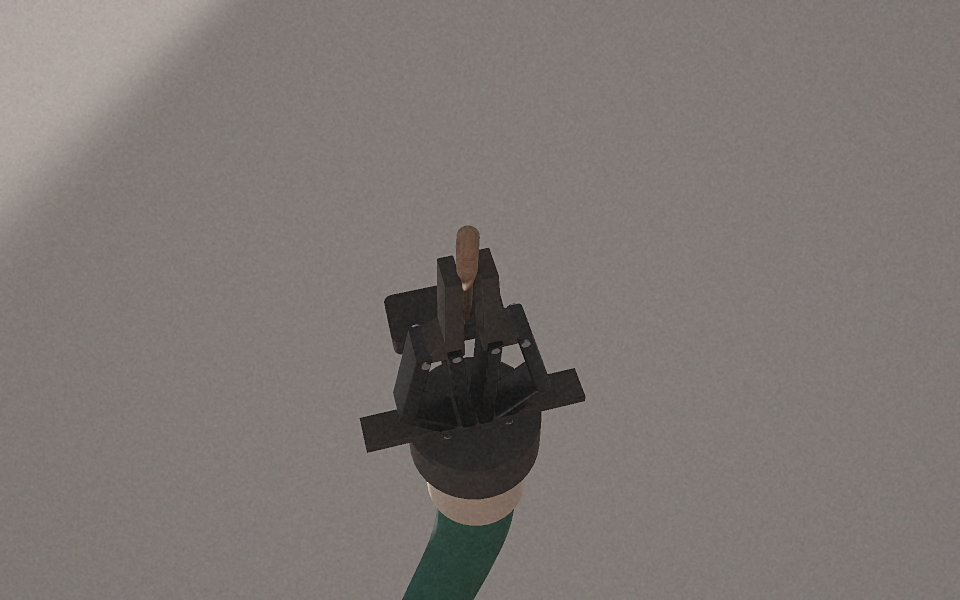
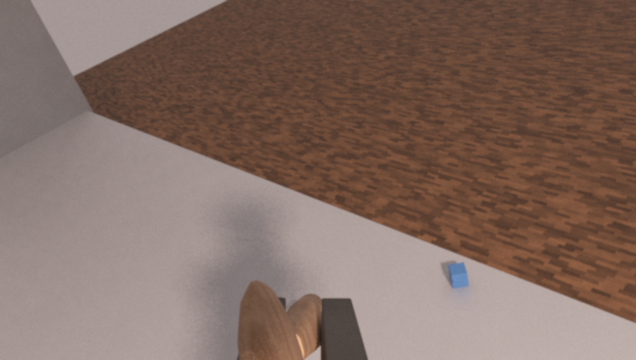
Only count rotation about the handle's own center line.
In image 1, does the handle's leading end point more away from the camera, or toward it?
Toward
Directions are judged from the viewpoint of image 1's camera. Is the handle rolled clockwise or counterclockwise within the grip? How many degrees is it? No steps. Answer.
Clockwise, 17.5°
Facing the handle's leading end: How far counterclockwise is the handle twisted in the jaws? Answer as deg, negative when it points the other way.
-17.5
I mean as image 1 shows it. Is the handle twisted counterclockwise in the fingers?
No
